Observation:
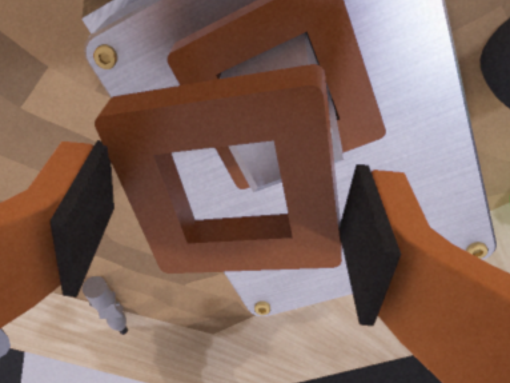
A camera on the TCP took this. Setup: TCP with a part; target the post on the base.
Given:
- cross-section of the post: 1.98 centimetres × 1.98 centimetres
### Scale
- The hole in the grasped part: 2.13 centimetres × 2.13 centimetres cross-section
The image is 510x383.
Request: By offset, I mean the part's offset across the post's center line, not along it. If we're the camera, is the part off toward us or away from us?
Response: away from us

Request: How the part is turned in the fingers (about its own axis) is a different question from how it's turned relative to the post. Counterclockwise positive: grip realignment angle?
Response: -18°

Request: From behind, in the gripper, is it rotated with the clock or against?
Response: against

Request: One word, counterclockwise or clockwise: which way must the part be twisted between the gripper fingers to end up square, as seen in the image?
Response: clockwise

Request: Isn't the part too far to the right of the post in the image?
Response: No

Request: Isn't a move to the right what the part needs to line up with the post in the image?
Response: Yes

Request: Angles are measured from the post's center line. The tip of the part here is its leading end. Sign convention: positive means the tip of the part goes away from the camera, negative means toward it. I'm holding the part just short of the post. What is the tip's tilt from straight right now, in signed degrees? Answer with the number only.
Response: -5

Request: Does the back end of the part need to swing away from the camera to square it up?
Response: No

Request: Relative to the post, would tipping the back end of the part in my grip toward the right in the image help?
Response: Yes

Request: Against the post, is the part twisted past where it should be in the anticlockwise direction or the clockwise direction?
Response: clockwise
